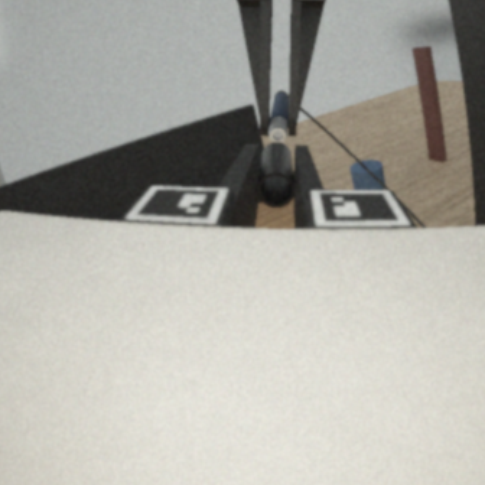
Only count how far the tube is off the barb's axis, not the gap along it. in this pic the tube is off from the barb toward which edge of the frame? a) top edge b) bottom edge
b
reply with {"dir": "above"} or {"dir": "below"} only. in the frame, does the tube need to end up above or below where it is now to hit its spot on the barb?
{"dir": "above"}
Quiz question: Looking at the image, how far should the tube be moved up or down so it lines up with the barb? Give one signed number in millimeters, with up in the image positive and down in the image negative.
+3 mm
